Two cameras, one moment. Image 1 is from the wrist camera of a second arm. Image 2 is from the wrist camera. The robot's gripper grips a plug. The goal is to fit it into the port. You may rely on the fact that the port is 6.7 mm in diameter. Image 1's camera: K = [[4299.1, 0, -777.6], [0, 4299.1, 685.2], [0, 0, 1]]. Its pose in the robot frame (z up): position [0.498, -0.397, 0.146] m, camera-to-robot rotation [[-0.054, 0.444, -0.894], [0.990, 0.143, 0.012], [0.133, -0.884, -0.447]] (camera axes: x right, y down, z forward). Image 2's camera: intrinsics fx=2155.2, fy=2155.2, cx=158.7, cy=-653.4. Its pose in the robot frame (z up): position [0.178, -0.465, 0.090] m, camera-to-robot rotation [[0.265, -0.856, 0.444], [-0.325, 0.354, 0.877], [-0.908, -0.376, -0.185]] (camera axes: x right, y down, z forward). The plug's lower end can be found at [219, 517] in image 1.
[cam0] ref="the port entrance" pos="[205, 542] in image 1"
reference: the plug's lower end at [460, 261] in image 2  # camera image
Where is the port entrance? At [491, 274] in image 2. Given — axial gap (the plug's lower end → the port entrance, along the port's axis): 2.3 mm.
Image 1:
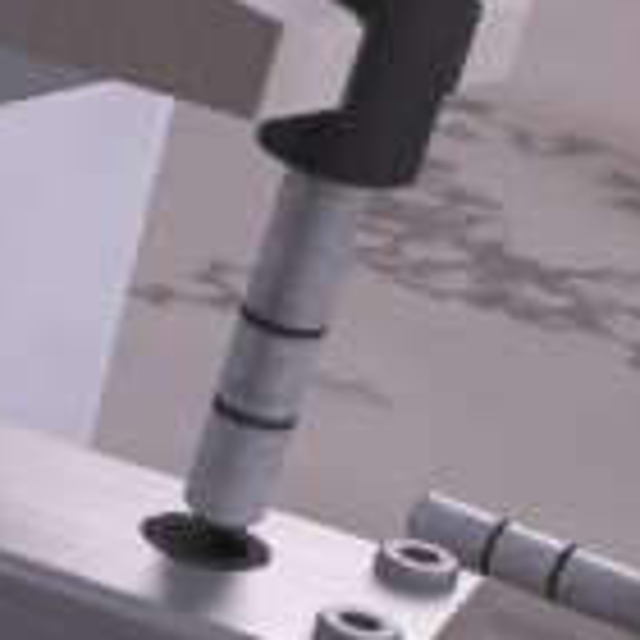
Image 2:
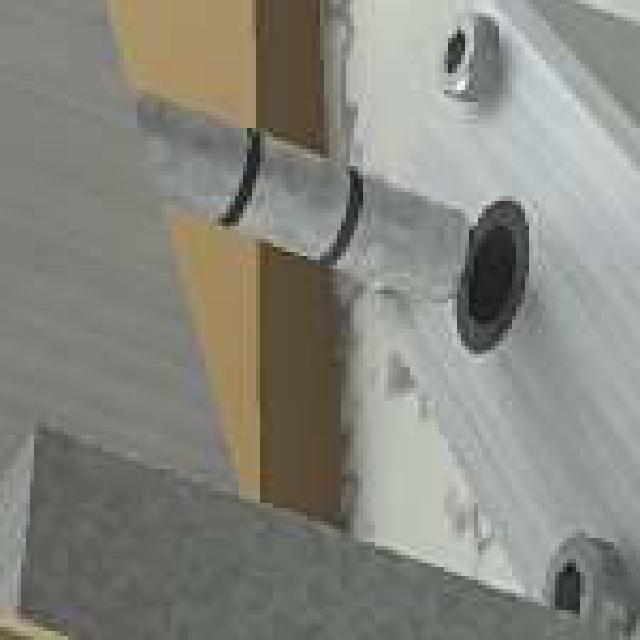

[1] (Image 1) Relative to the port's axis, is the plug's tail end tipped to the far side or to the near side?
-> Near side

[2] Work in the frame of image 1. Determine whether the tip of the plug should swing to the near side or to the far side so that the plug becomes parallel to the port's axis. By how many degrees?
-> 2 deg to the near side

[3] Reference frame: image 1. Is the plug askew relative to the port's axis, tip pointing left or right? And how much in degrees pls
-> 3 deg left

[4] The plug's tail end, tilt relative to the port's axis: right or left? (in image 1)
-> Right
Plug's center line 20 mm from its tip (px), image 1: [296, 279]
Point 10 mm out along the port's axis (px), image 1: [237, 422]
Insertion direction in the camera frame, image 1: [-0.13, 0.88, 0.45]
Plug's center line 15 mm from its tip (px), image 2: [262, 186]
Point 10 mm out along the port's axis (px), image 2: [361, 230]
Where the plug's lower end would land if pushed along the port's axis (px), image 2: [489, 271]
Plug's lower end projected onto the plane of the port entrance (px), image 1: [212, 543]

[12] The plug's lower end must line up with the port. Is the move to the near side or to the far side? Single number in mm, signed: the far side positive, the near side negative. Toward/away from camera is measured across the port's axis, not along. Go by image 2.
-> -0.5
